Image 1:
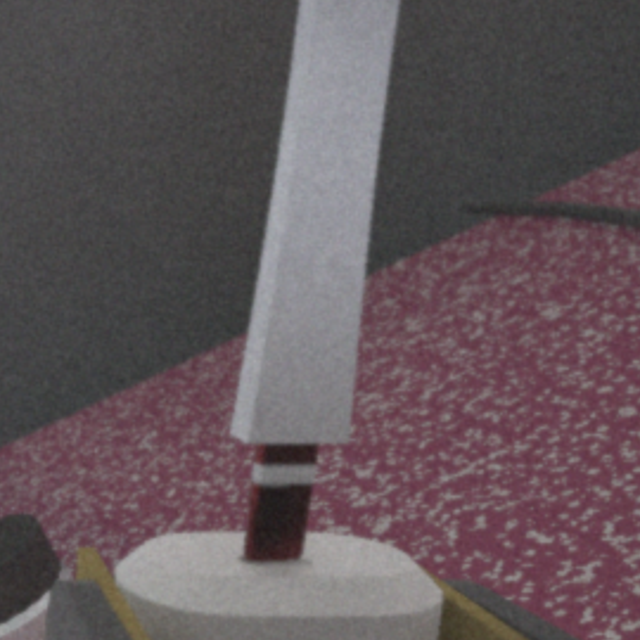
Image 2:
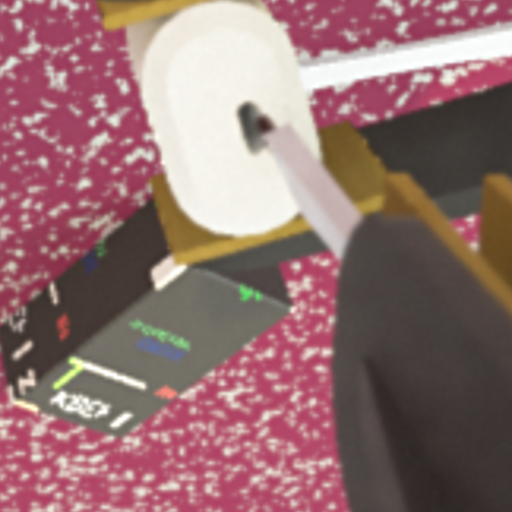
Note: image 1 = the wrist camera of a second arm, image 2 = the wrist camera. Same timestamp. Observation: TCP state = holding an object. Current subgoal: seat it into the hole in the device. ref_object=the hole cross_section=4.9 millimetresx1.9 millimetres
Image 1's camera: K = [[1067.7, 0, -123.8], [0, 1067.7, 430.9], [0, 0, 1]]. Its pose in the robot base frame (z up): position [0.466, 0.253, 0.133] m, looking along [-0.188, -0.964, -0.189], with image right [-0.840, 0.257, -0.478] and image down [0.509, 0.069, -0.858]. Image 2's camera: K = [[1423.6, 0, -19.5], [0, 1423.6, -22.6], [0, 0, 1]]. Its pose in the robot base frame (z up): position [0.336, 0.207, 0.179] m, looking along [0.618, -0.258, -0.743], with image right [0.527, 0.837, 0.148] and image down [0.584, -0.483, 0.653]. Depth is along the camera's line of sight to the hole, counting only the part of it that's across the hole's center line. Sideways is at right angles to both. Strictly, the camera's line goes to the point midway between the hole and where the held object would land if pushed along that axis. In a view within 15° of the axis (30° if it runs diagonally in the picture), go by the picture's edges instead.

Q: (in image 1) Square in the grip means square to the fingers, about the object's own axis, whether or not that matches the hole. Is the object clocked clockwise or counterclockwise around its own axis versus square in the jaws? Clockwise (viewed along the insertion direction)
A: counterclockwise
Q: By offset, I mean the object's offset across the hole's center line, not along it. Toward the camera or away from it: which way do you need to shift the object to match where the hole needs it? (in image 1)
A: Away
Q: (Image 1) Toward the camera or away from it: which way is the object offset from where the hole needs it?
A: Toward
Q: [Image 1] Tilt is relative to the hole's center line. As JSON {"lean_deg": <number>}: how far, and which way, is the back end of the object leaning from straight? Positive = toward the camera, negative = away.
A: {"lean_deg": 2}
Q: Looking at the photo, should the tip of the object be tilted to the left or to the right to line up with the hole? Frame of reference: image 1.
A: To the right.
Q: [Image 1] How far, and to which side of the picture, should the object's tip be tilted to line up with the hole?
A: 3° to the right
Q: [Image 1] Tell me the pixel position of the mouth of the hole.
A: (276, 560)
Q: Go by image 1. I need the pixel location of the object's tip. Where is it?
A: (272, 558)
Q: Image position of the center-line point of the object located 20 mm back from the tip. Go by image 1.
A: (312, 265)
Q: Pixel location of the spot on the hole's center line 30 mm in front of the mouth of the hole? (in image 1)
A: (312, 112)
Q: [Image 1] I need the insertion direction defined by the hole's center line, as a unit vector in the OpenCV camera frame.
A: [0.00, 0.98, 0.21]
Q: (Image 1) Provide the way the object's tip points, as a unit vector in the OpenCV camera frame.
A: [-0.03, 0.97, 0.26]
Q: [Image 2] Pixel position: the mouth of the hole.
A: (252, 128)
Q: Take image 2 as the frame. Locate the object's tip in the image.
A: (269, 134)
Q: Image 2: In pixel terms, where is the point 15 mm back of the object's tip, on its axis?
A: (315, 193)
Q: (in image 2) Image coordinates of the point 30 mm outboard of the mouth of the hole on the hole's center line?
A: (335, 281)
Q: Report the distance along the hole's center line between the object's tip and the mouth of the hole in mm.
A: 0.5 mm
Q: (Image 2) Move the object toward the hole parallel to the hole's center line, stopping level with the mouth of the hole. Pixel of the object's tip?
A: (267, 132)
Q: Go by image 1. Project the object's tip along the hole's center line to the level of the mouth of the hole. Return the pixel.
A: (271, 565)
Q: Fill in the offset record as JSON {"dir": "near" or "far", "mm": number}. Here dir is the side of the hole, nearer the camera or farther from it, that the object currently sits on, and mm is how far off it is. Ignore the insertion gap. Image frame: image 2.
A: {"dir": "far", "mm": 1.0}
